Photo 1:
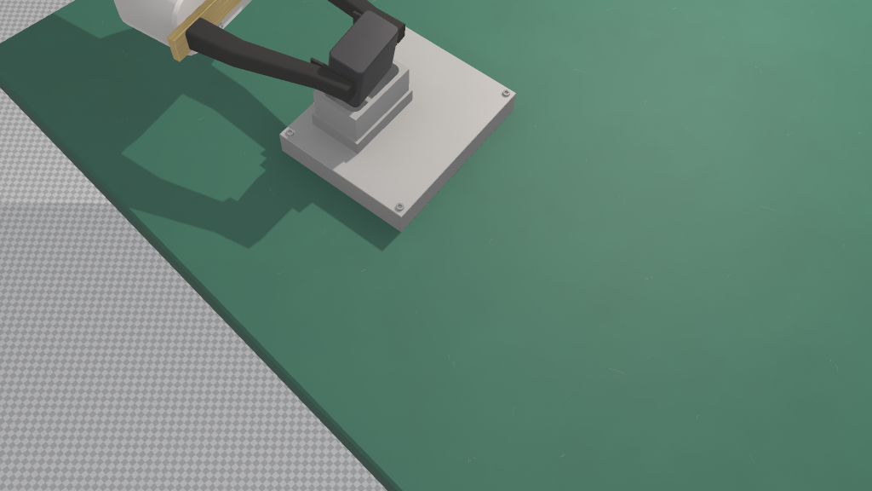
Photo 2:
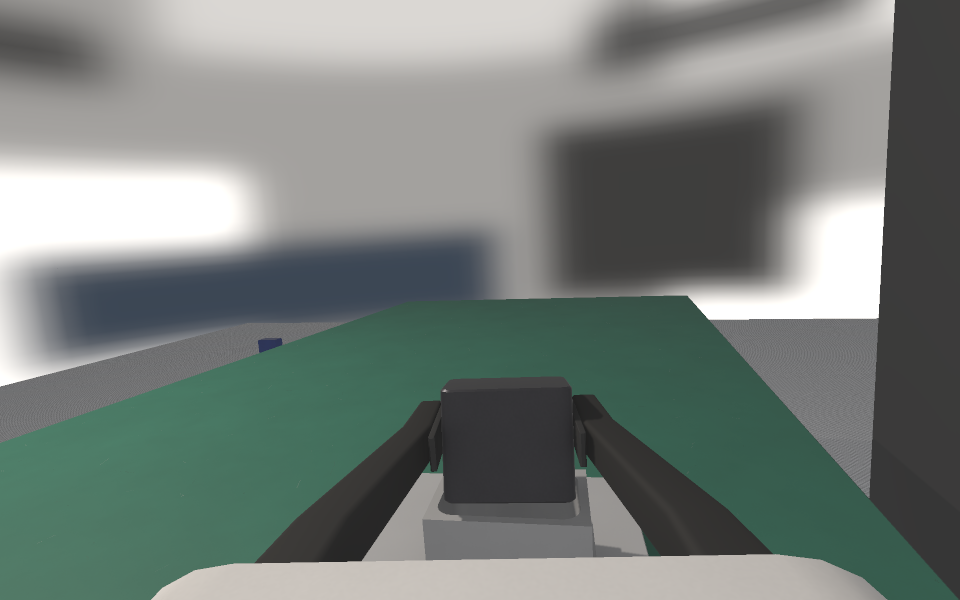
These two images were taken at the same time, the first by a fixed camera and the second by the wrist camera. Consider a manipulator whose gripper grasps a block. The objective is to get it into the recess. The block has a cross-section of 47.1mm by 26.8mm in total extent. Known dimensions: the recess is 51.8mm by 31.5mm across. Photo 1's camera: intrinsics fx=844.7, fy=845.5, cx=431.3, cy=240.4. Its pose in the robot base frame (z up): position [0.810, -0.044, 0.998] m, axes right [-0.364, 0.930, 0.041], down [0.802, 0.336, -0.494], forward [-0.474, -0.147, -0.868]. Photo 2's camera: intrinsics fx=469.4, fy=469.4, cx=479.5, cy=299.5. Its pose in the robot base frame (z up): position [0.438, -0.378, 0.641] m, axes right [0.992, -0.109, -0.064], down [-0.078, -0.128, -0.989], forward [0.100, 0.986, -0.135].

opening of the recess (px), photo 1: [361, 80]
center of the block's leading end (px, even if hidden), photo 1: [359, 76]
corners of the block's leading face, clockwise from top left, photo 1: [362, 46], [392, 64], [356, 108], [325, 89]
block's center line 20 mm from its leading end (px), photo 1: [361, 59]
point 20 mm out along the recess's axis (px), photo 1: [360, 60]
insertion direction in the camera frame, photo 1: [-0.04, 0.49, 0.87]
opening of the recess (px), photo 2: [510, 492]
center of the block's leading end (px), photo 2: [509, 489]
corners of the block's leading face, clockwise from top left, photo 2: [453, 477], [566, 476], [575, 502], [444, 503]
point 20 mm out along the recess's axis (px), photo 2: [507, 442]
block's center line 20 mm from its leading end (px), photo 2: [507, 435]
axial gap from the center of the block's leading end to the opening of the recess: 2 mm
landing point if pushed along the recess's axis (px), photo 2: [509, 495]
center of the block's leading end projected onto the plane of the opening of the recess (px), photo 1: [359, 79]
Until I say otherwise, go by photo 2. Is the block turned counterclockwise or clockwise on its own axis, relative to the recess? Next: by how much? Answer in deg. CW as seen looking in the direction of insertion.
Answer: 6° counterclockwise
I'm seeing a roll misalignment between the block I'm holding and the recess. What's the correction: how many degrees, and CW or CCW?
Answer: 6° CW
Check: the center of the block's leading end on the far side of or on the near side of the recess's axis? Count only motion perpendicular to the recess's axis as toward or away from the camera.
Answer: near side
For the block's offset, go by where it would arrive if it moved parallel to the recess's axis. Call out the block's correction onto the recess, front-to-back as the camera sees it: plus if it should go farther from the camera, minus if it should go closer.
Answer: +2 mm
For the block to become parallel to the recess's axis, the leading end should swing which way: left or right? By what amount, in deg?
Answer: 1° right
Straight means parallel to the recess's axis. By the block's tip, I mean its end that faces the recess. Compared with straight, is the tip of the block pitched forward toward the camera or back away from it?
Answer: The tip is pitched forward toward the camera.
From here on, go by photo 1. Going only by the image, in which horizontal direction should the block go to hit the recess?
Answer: Rightward
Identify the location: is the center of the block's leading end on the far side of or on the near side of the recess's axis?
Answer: far side
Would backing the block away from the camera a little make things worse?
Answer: Yes
